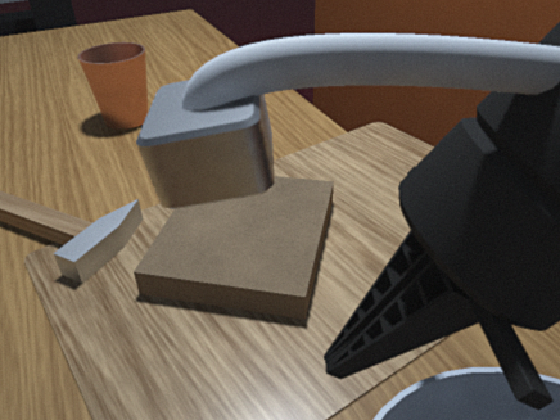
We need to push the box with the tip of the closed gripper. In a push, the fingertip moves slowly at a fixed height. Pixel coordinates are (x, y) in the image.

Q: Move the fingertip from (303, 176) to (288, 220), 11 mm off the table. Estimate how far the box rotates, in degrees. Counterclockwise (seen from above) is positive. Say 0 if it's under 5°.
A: -16
